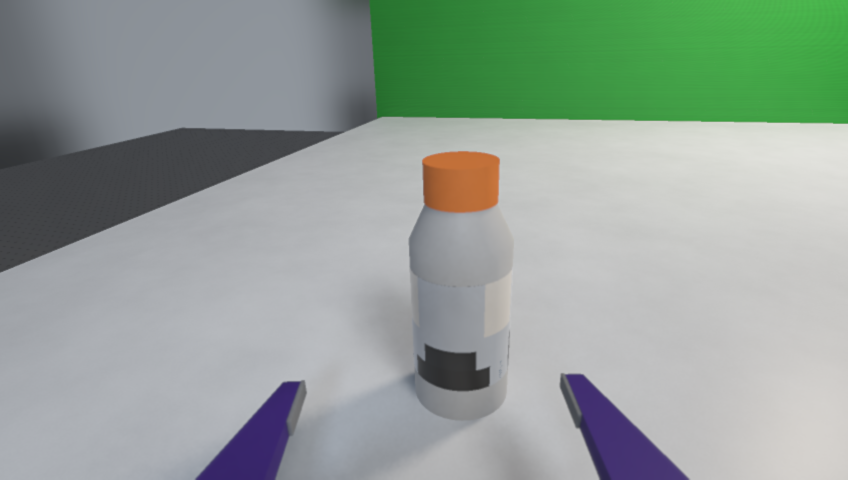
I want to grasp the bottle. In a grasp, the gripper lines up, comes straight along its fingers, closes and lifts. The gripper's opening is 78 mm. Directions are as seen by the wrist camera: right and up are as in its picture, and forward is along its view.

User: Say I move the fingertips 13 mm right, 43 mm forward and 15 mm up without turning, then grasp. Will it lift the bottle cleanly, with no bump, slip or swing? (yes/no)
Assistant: yes
